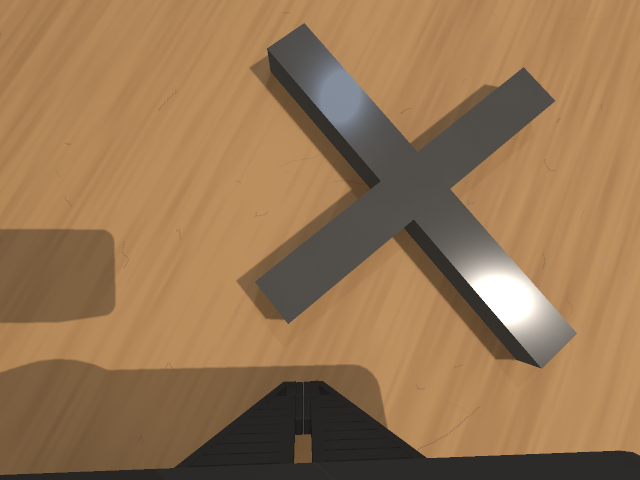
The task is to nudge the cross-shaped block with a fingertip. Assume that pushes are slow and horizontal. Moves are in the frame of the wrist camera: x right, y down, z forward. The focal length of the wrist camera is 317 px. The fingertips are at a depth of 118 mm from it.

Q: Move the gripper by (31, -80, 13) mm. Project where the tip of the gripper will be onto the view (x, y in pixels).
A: (380, 180)

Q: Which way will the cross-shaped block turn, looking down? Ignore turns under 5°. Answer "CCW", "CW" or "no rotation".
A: CW
